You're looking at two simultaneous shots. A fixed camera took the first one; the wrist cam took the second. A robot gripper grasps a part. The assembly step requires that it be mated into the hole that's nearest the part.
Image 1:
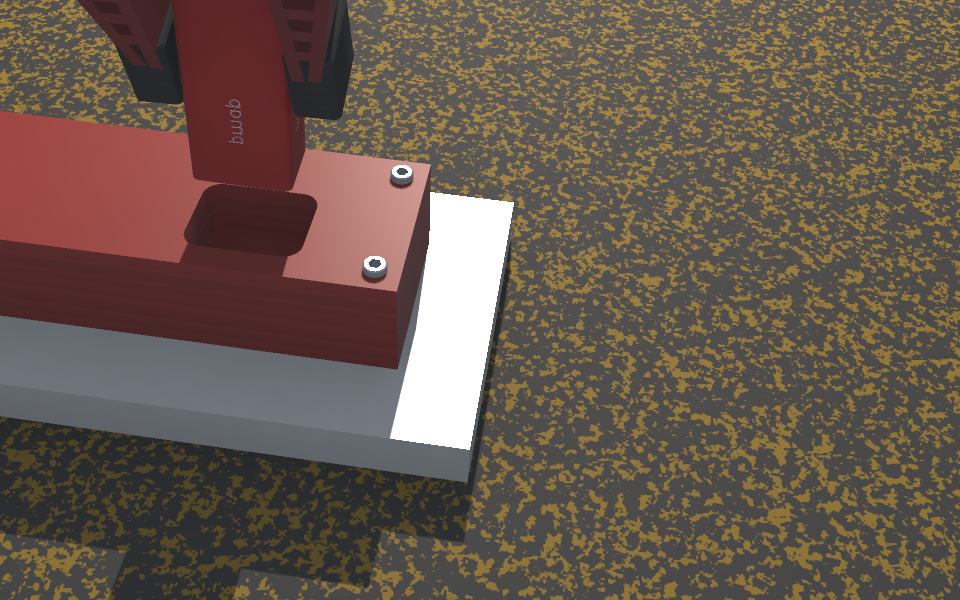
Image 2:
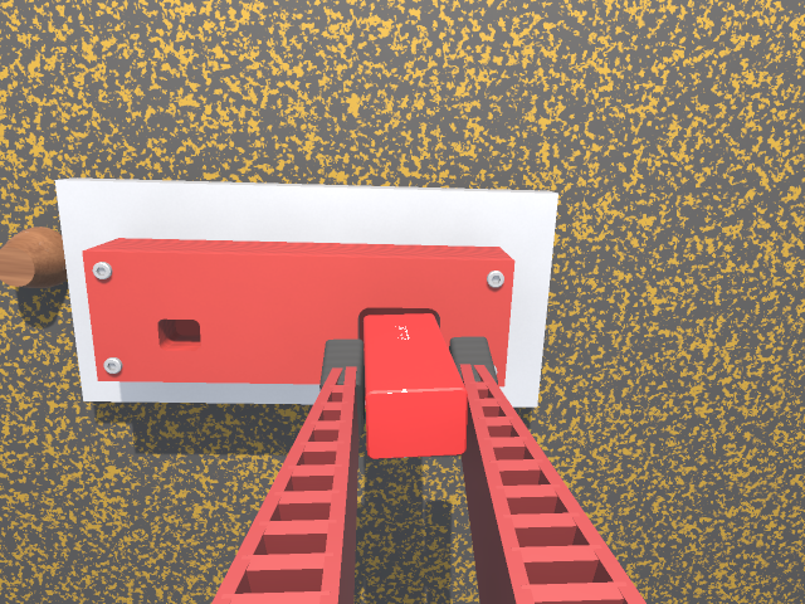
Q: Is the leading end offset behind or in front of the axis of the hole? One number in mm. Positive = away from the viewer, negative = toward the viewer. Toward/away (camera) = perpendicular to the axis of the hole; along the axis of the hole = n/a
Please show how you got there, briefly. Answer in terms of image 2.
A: Image 2: leading end at [399, 339], hole at [398, 338]
Image 1: leading end at [250, 163], hole at [251, 219]
Let g be the gap along the axis, d the offset away from image 2's camera, and s the offset to the right in image 2
s ≈ 0.2 mm
In image 2 it looks 0.1 mm out along the axis: 0.33 g + 0.94 d = 0.1
In image 1 it looks 11.2 mm out along the axis: 0.75 g - 0.64 d - 0.18 s = 11.2
Solving: g = 11.6 mm, d = -4.0 mm
Answer: -4.0
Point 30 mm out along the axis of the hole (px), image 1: [235, 100]
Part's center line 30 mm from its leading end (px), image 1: [241, 37]
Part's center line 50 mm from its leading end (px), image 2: [416, 422]
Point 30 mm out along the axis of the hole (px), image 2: [401, 377]
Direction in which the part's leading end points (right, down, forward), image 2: [-0.07, -0.27, 0.96]
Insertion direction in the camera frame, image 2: [-0.03, -0.27, 0.96]
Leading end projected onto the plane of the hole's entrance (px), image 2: [398, 326]
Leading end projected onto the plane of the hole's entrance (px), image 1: [256, 206]
